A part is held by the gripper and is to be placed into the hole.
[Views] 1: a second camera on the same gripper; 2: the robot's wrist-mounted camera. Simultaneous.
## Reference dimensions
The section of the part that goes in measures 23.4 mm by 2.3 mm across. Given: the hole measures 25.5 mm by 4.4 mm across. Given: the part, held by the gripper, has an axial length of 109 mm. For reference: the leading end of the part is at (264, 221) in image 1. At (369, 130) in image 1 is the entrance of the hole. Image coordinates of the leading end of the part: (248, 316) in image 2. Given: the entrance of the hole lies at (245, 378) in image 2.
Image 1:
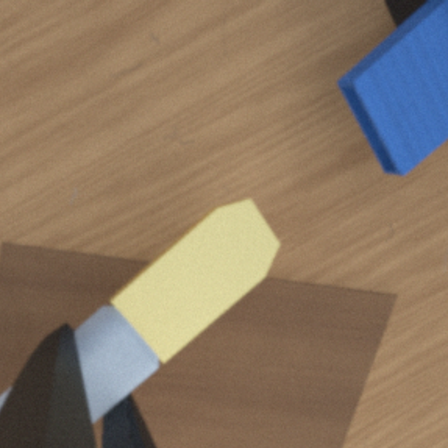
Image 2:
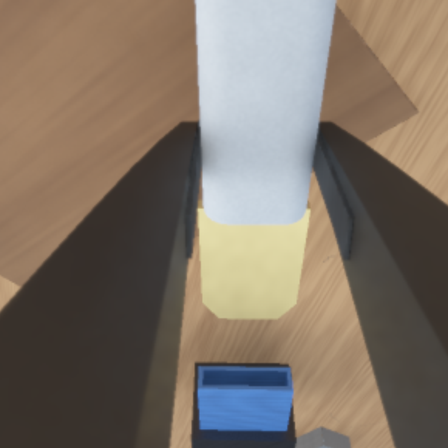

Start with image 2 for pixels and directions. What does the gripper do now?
It's lined up and straight, so push it straight in.
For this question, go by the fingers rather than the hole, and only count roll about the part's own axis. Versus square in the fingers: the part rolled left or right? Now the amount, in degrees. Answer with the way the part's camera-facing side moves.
0°
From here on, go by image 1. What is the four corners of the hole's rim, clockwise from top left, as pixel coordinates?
(341, 87), (352, 86), (396, 172), (385, 170)
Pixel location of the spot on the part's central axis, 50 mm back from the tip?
(115, 350)
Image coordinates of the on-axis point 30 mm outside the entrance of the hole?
(274, 212)
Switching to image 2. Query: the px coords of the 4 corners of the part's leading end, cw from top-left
(219, 314), (277, 315), (277, 319), (219, 318)
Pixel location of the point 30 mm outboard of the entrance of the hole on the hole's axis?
(247, 323)
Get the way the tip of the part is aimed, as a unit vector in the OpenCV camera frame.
[0.01, 0.80, 0.59]
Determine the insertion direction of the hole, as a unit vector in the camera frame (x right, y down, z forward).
[0.01, 0.80, 0.59]
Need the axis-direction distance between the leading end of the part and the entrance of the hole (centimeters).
3.34 cm
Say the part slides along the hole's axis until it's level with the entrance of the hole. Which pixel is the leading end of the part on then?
(245, 378)
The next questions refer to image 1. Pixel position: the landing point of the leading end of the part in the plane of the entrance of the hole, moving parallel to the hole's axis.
(369, 130)
